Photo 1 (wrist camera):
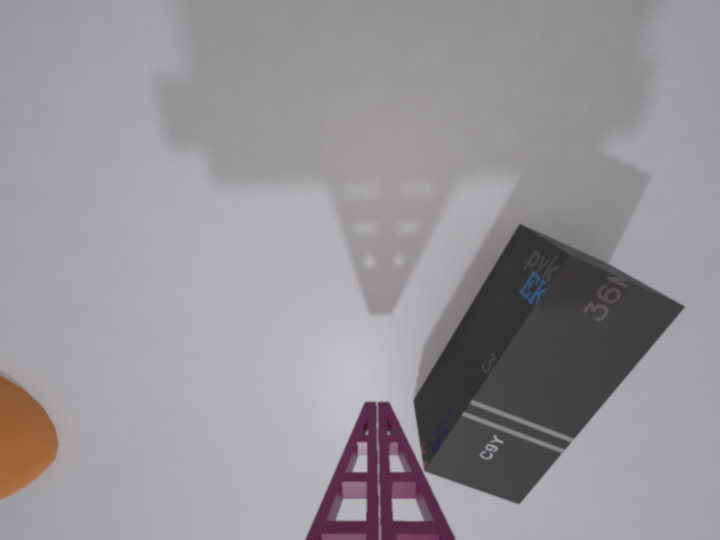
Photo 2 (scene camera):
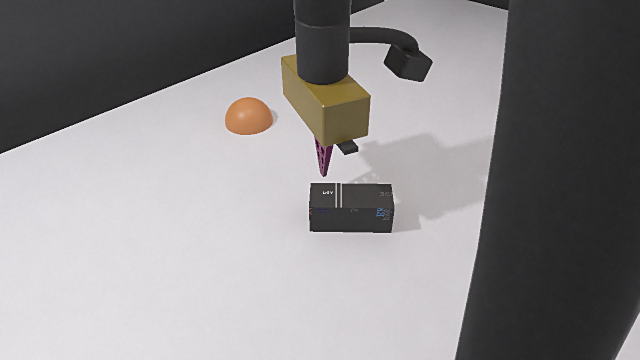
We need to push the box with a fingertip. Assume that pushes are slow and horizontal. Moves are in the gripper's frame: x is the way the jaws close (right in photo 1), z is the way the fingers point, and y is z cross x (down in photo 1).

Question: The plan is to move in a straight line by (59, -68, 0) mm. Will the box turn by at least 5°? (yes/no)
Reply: no

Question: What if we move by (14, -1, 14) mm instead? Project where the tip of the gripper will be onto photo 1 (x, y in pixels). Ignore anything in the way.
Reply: (414, 377)

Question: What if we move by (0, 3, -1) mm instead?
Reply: (377, 415)
